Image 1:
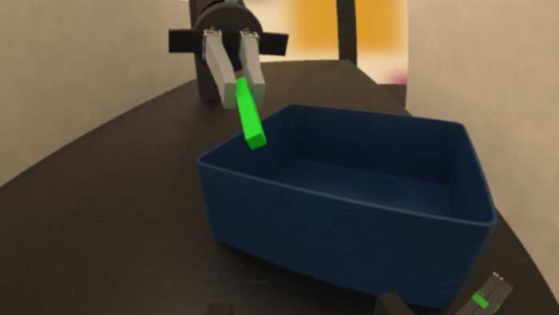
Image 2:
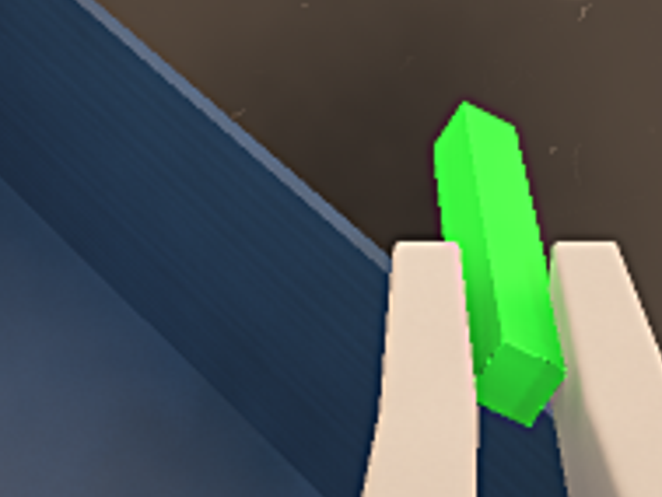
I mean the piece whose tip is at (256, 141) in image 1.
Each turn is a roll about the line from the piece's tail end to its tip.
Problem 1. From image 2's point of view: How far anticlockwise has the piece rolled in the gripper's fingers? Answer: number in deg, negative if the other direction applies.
-28.8

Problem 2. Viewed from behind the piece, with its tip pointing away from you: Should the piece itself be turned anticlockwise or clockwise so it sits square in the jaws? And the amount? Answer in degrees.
28.8° anticlockwise

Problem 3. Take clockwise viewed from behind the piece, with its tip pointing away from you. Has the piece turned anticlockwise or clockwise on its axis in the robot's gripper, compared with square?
Clockwise

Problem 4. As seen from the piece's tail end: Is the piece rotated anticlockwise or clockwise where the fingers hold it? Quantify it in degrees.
28.8° clockwise
